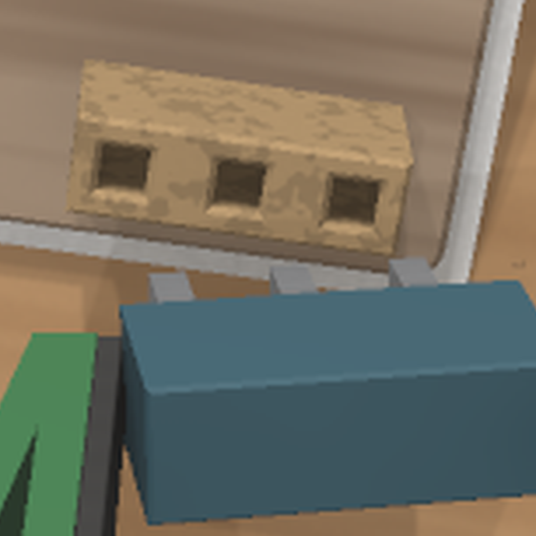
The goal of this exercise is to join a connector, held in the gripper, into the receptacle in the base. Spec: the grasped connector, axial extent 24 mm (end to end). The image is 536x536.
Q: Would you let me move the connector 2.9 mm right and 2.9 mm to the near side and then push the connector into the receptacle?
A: No. That move goes the wrong way. Tilt the connector's back end 8° left and 3° to the near side, pivoting on its leading end. Twist it 9° clockwise, as seen from its back end. Shift the connector 2.9 mm left and 2.9 mm to the near side. Then slide it straight in.
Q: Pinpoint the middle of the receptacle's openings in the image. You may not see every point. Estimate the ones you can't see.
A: [239, 188]
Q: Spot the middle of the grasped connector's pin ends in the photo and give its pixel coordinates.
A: [287, 282]
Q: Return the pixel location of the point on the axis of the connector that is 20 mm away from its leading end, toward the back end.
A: [345, 415]
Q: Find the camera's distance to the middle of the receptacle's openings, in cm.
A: 19.9 cm
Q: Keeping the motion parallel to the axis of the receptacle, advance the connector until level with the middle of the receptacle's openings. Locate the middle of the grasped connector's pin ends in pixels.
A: [283, 225]
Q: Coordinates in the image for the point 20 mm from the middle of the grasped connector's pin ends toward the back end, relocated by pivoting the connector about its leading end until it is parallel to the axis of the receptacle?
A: [297, 406]
